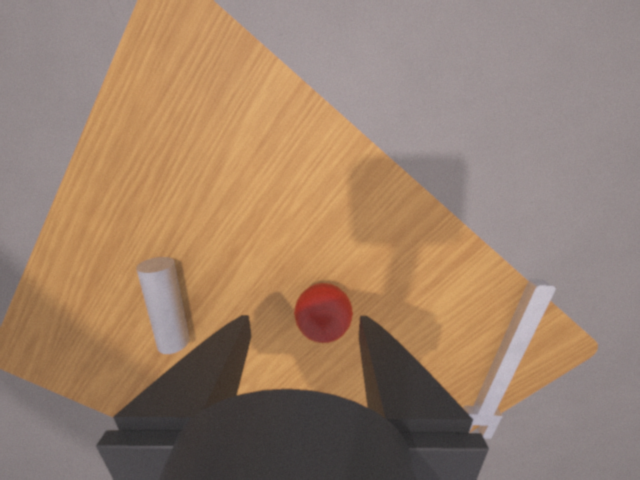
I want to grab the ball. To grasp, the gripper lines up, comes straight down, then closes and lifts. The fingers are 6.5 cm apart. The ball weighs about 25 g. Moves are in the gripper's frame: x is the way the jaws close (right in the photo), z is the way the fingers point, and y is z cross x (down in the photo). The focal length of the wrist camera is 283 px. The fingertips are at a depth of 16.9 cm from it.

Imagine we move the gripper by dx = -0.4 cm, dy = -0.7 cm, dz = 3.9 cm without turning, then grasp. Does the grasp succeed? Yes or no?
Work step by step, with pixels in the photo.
Open fingertips: (256, 281) and (347, 281)
Their height above the table: 2.0 cm
Way in: clear.
The fingers overlap it by 1.5 cm from their tips.
They only catch its edge, so the first finger pushes it aside.
Answer: No
